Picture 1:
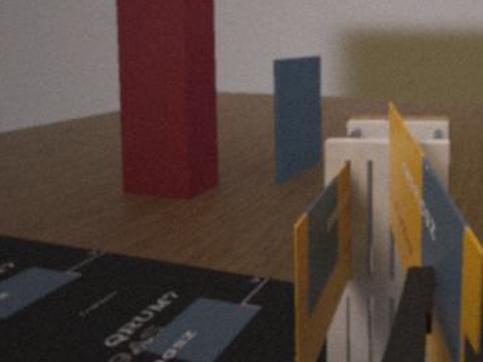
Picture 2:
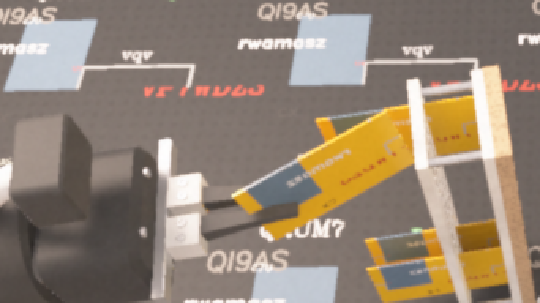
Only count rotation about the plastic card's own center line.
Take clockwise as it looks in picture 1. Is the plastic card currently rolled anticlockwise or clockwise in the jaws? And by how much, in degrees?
clockwise, 1 deg
